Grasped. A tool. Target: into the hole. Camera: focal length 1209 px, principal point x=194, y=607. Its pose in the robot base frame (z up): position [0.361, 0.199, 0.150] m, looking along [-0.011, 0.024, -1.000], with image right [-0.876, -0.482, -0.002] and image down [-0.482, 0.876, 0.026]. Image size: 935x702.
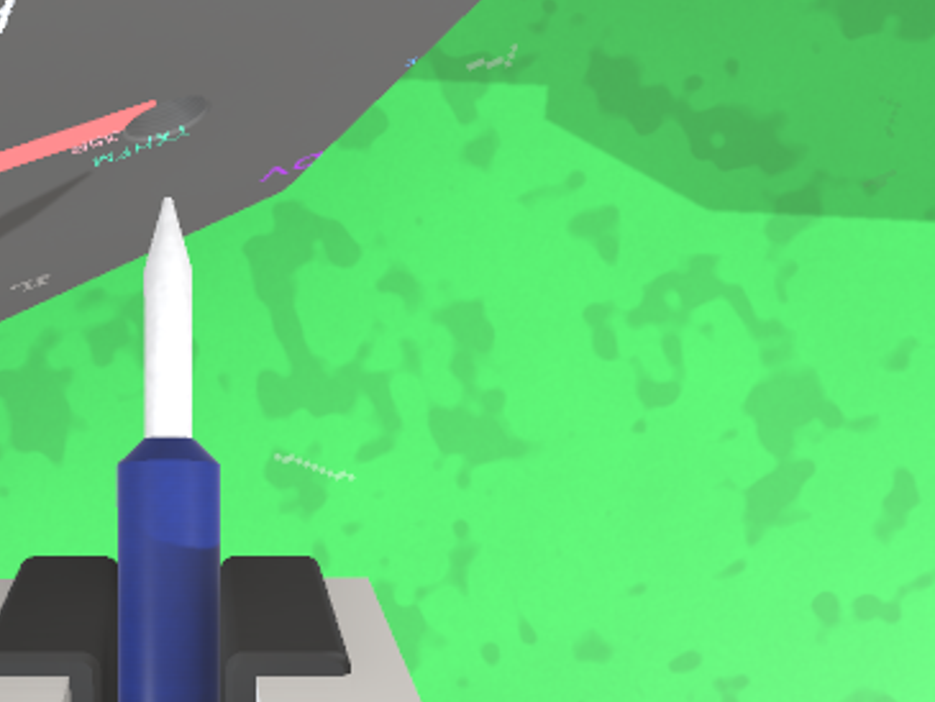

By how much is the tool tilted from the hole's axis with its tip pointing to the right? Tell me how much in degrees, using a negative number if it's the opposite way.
18
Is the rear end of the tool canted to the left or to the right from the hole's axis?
Left
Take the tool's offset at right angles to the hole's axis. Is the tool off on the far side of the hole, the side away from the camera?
Yes
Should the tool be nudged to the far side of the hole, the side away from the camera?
No
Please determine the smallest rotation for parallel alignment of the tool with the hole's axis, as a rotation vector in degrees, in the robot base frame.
[0, 0, 18]
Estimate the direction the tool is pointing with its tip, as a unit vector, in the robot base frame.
[0.48, -0.87, 0.00]
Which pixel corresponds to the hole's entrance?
x=167, y=119
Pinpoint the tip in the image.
x=167, y=198
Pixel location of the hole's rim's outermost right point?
x=207, y=104
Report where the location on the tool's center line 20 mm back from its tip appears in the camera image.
x=168, y=453
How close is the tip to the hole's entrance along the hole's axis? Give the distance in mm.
5.4 mm
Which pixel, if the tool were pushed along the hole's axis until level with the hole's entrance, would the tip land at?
x=146, y=132
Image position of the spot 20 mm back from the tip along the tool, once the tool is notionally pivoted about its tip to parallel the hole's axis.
x=248, y=440
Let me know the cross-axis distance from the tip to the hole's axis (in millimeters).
2.1
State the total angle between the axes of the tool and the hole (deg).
18
